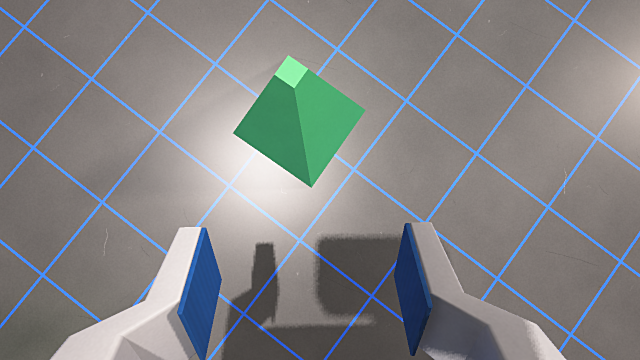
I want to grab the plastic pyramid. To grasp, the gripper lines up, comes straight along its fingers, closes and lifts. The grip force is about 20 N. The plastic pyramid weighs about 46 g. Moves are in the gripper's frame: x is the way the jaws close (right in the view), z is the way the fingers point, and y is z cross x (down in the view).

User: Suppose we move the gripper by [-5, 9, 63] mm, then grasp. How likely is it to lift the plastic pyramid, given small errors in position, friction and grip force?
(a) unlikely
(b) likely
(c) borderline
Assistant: a

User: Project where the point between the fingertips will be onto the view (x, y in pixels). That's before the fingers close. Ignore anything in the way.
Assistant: [296, 151]

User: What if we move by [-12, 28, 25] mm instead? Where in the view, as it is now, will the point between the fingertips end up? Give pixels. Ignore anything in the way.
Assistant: [278, 248]

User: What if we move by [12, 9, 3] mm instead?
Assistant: [344, 261]

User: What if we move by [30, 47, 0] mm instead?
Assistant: [390, 331]

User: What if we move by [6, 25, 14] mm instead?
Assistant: [326, 264]
